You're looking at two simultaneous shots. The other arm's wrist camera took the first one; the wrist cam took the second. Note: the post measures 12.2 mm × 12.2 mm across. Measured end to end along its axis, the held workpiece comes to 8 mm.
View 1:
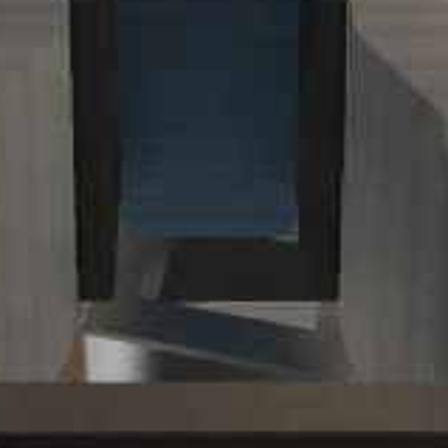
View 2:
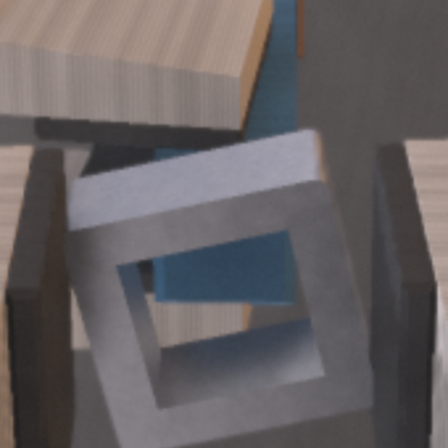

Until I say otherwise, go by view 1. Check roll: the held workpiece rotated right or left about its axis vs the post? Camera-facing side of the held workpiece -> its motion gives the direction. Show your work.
Across its leading end, its midline runs from (113, 213) to (376, 262)
Matched to the post, that would run from (108, 238) to (377, 237)
So it's rolled about 12° left
Final answer: Left
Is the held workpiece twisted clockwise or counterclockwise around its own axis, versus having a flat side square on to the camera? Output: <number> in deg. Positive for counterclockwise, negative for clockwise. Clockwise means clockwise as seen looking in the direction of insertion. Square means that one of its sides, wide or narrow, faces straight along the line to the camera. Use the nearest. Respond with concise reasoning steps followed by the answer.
Across its leading end, its midline runs from (113, 213) to (376, 262)
Square to the camera, that would run from (108, 235) to (377, 240)
So it's rolled about 11° counterclockwise
Final answer: 11
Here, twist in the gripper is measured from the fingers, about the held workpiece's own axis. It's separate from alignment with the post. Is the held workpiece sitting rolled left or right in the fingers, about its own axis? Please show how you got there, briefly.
Across its leading end, its midline runs from (113, 213) to (376, 262)
Square in the fingers, that would run from (108, 238) to (377, 237)
So it's rolled about 12° left
Final answer: Left
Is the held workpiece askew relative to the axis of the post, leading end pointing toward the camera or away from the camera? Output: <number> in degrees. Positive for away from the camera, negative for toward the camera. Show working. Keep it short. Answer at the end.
Leading end at (242, 237)
10 mm back along its center line: (242, 325)
If it were straight, that would be at (241, 331)
The difference has a component of 5.6 px away from the camera
At about 10.94 px/mm, that's 5.6 / 10.94 = 0.5 mm
Its rear end leans asin(0.5 / 10) = 3° that way, so its leading end points toward the camera
Final answer: -3
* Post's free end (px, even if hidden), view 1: (208, 179)
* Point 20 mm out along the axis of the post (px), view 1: (208, 368)
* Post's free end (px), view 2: (224, 248)
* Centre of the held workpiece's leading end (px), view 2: (220, 263)
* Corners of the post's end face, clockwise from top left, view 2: (162, 194), (284, 195), (284, 301), (164, 300)
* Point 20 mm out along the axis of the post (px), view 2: (212, 408)
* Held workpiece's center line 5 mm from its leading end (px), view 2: (221, 300)
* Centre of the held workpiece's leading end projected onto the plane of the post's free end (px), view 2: (224, 221)
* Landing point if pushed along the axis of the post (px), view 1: (243, 179)
